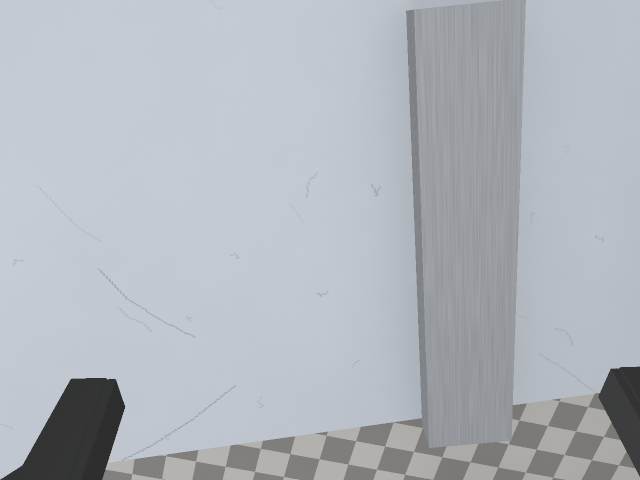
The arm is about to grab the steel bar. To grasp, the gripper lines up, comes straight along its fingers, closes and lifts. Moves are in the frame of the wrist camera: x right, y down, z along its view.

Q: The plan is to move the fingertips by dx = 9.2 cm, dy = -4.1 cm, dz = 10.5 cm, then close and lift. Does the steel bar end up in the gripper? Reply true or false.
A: false

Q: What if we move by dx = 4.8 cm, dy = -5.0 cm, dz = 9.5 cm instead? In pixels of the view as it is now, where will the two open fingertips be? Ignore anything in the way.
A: (333, 194) and (601, 189)

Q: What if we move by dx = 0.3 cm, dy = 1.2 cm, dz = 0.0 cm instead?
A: (134, 446) and (615, 435)

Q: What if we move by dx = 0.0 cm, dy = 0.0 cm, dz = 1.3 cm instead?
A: (140, 377) and (576, 368)
